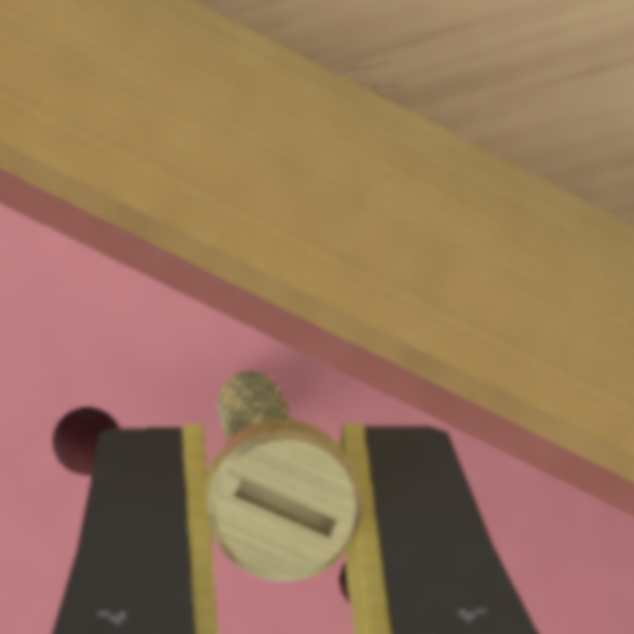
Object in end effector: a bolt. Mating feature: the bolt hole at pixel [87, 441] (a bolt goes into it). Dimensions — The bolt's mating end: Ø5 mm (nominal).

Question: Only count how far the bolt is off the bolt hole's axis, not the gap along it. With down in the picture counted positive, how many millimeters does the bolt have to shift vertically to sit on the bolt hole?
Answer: 3.1 mm
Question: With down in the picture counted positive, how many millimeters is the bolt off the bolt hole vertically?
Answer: -3.1 mm
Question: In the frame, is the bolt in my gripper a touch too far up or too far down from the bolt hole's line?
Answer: up
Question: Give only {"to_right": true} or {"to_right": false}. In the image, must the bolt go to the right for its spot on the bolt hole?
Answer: {"to_right": false}
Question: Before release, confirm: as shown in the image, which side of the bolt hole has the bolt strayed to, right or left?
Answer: Right
